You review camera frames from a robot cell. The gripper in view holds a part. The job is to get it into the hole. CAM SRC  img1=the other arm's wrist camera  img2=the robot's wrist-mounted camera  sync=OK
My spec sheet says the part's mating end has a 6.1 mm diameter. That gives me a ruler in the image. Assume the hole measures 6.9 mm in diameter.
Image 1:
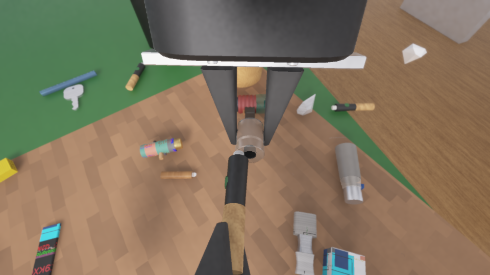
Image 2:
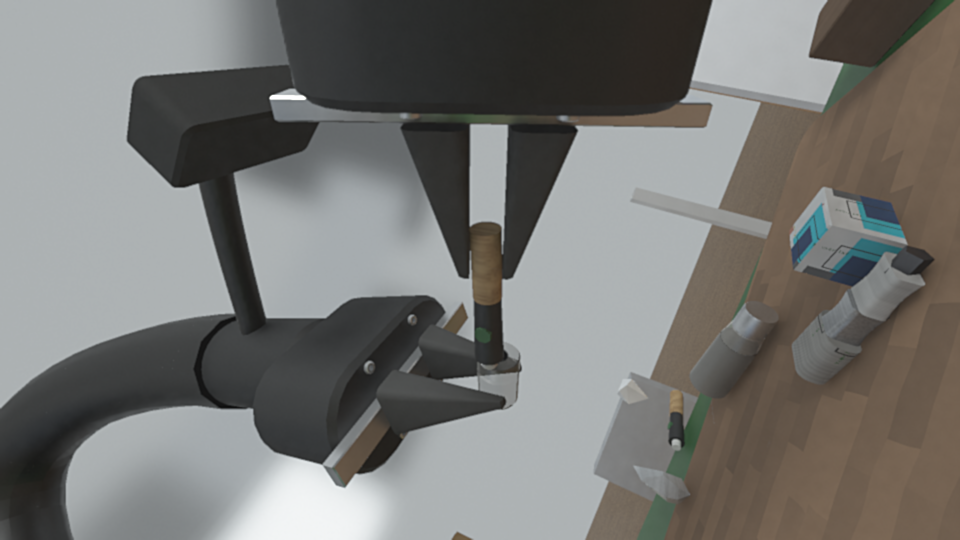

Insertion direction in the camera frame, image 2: [0.01, 0.85, 0.53]
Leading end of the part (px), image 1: (238, 153)
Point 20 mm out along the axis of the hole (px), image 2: (499, 315)
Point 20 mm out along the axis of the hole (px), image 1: (248, 186)
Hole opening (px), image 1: (249, 155)
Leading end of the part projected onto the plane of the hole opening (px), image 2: (489, 364)
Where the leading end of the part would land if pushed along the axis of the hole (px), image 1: (238, 153)
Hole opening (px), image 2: (498, 355)
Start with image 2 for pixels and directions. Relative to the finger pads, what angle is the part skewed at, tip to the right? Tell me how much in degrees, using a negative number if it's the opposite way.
2.5
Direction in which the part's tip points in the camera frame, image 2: [0.03, 0.85, 0.53]
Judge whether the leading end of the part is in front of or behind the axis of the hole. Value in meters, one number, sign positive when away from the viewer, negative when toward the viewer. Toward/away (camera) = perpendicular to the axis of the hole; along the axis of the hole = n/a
-0.0052
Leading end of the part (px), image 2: (489, 364)
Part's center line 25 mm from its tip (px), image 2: (488, 312)
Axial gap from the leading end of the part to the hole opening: 0.0002 m
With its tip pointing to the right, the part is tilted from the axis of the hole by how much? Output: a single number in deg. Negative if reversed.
1.4
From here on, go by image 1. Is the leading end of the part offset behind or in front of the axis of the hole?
In front
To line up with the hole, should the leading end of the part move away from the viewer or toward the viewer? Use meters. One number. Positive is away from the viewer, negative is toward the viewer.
0.0013
